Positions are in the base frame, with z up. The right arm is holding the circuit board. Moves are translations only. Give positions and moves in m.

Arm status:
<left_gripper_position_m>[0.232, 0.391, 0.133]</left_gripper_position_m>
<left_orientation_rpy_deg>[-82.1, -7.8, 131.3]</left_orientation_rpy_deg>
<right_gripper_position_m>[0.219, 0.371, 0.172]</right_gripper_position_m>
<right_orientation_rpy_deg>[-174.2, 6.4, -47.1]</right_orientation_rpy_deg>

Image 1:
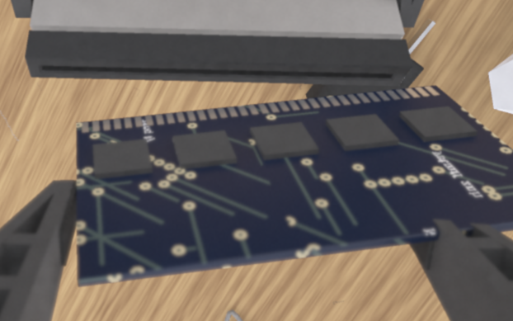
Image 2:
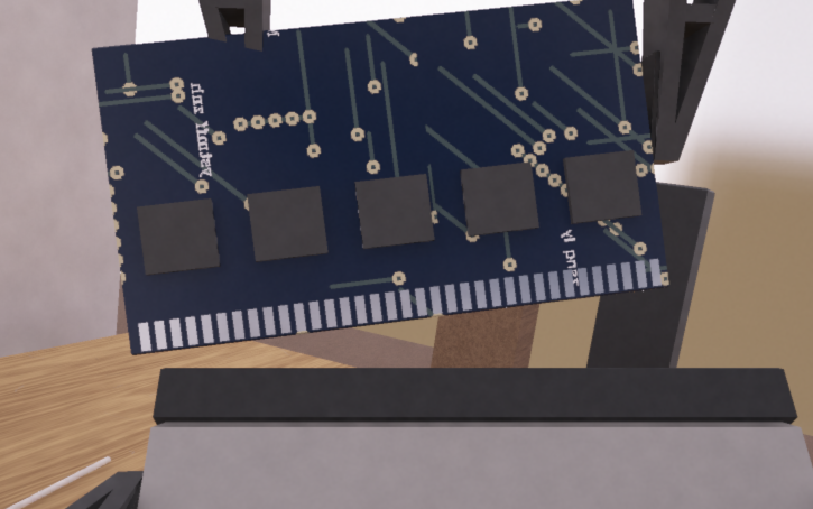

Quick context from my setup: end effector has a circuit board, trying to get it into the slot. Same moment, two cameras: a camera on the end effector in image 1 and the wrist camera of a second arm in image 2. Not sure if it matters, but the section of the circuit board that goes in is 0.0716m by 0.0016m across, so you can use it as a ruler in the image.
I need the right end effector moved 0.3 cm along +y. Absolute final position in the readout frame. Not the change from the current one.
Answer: [0.219, 0.374, 0.172]
